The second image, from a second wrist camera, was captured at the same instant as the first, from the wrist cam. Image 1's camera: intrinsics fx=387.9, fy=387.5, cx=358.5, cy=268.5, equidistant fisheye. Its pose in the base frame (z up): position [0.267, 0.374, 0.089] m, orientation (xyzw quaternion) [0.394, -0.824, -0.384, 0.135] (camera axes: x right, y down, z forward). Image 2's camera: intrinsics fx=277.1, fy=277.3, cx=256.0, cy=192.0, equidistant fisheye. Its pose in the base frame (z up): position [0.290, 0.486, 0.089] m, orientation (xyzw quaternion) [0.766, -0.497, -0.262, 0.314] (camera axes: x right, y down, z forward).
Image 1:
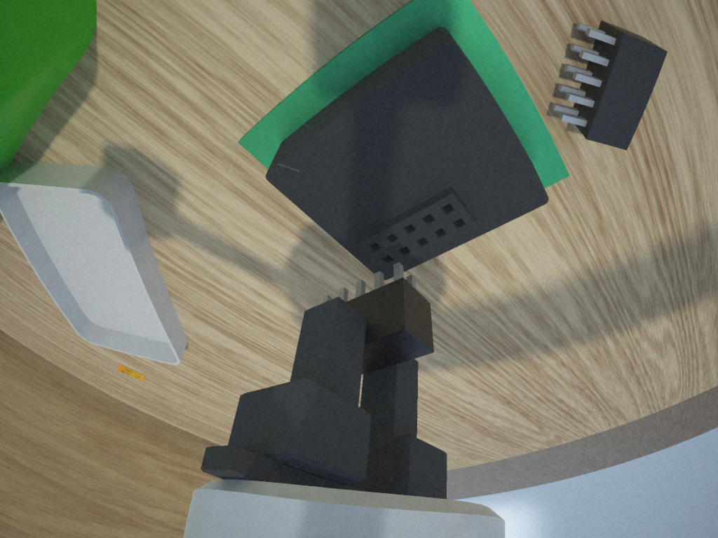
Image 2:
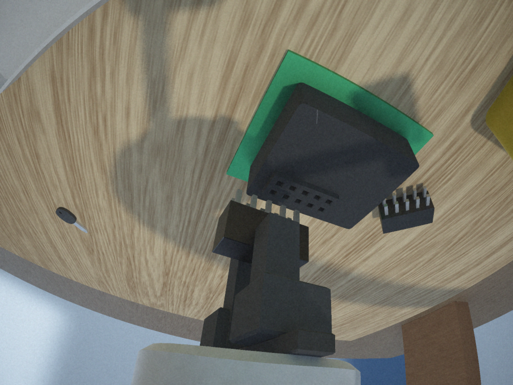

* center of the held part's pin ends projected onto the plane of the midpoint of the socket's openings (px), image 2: (267, 185)
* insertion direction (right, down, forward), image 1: [0.08, -0.74, 0.67]
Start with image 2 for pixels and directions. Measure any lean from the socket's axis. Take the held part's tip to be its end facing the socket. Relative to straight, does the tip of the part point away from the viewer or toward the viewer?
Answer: toward
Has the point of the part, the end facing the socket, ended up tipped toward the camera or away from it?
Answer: Toward the camera
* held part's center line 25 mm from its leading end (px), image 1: (365, 347)
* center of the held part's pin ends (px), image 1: (367, 287)
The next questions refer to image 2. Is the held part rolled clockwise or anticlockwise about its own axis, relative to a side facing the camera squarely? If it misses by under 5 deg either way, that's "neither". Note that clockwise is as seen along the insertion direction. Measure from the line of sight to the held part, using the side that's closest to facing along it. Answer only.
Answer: clockwise
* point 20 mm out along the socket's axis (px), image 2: (301, 226)
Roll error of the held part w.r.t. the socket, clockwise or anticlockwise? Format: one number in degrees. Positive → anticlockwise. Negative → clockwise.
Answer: -2
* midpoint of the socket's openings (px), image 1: (416, 236)
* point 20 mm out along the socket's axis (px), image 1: (417, 277)
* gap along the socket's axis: 14 mm
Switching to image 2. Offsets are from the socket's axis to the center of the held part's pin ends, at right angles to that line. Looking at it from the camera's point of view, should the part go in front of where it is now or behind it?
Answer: behind
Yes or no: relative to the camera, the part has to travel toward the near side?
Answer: No
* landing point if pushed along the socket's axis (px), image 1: (370, 259)
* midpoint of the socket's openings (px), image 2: (301, 197)
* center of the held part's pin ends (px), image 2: (265, 205)
